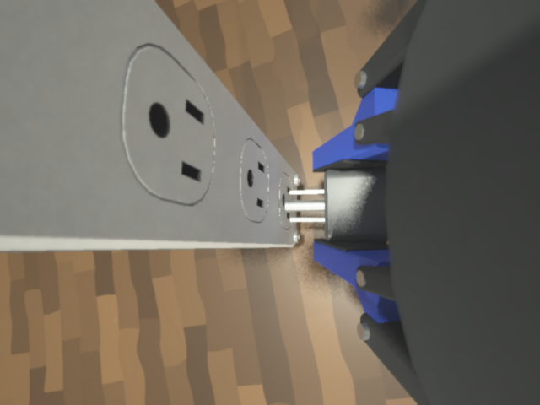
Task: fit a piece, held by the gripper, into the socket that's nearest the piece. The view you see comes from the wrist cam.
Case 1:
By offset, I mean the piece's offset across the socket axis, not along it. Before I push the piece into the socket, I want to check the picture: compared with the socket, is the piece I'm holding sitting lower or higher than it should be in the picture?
lower
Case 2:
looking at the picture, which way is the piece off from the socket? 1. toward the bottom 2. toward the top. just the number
1
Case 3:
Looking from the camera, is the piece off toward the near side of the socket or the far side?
Near side
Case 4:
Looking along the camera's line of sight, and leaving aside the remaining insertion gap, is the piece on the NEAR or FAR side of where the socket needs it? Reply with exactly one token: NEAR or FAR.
NEAR
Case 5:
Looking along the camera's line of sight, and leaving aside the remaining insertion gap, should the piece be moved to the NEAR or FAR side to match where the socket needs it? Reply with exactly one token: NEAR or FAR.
FAR
